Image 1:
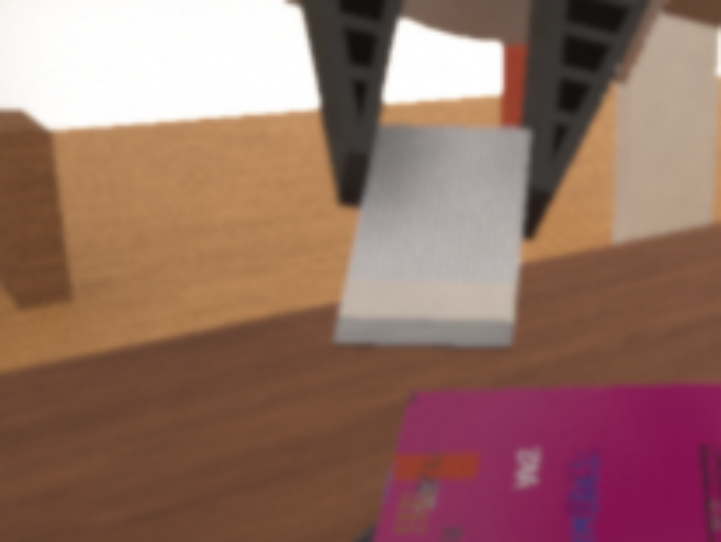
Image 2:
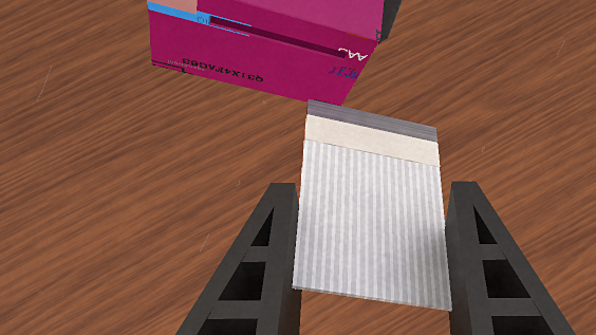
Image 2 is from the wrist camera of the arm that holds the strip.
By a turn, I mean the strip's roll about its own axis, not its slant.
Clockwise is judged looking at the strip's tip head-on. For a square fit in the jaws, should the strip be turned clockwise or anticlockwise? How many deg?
16 degrees clockwise

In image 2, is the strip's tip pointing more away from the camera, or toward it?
away

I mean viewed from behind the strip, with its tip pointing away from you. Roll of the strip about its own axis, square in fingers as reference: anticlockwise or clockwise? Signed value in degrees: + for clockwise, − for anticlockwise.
+16

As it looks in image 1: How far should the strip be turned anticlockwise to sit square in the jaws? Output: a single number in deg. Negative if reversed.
-16
